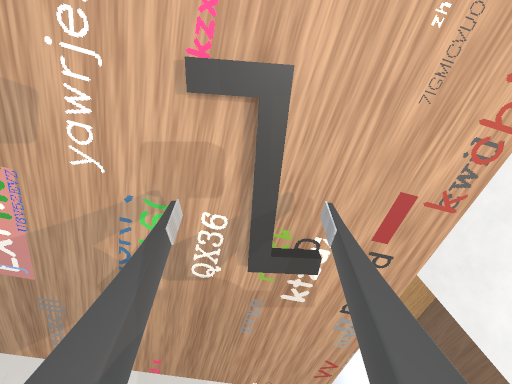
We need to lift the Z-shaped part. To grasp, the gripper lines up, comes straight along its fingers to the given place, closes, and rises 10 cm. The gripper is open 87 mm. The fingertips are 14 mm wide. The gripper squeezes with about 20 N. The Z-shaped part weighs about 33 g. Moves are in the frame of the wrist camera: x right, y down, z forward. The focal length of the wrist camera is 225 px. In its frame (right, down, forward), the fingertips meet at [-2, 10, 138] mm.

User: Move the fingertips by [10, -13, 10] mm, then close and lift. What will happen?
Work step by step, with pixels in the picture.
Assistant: Open fingertips: [202, 186] and [333, 188]
Their height above the table: 6 mm
Way in: clear.
The fingers overlap it by 6 mm from their tips.
Width at the pads: 16 mm
Once gripped, the pads press on it head-on.
Weight: about 33 g
Center of mass: [265, 187]
The pads can hold that.
Answer: It's held firmly, and lifts cleanly.

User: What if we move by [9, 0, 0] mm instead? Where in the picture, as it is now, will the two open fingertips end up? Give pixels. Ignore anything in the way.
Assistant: [196, 207] and [337, 209]

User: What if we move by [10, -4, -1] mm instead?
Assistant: [196, 200] and [338, 202]
